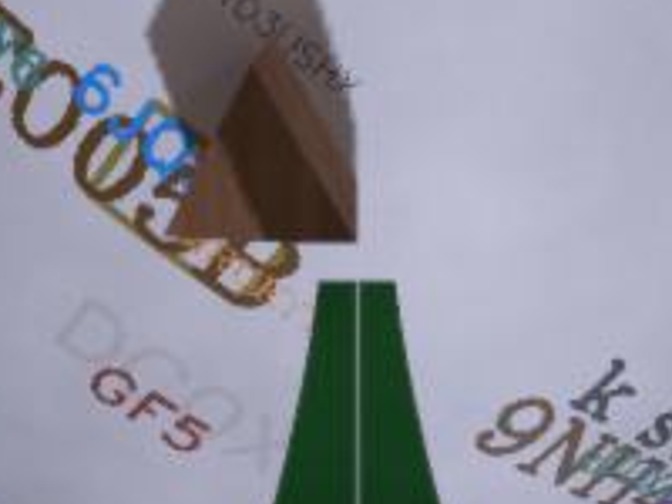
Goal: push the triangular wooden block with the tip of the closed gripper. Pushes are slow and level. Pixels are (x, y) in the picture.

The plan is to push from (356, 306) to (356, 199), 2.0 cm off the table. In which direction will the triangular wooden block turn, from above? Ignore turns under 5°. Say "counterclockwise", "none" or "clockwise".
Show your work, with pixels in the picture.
In the picture, it goes mostly up.
The center of mass is at (266, 156). Projected to the push's height, it's at (262, 169).
The push's line passes right of the center of mass.
Pushing up, right of the center of mass, turns it counterclockwise.
Answer: counterclockwise
